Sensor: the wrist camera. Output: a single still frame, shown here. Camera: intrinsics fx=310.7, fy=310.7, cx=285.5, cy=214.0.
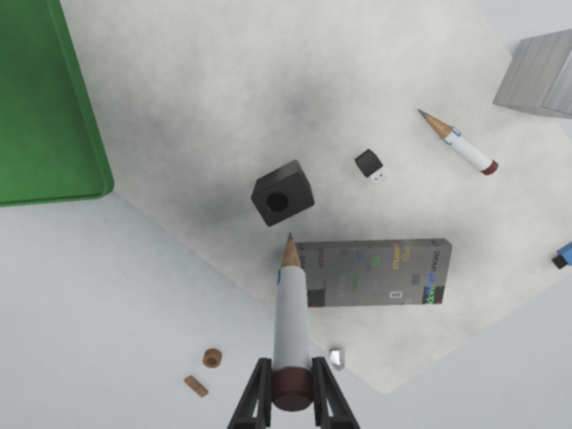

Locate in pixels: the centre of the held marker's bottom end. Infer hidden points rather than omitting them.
[290, 233]
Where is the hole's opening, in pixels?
[277, 202]
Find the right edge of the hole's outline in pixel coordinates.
[287, 202]
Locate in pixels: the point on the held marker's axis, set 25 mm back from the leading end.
[290, 265]
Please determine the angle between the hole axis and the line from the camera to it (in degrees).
20 degrees
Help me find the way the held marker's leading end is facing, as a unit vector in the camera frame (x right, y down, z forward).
[0.00, -0.57, 0.82]
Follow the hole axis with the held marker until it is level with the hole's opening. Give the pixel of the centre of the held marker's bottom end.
[289, 193]
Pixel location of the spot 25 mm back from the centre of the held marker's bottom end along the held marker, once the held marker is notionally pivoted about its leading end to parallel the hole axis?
[291, 255]
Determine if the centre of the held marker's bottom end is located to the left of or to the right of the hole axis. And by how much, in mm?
right, 8.9 mm
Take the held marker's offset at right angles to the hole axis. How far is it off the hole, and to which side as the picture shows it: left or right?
8.9 mm to the right
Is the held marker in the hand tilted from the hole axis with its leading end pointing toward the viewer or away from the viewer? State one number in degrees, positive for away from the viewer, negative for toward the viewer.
-13
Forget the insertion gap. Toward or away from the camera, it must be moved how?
Away from the camera
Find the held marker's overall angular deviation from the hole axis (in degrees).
13 degrees
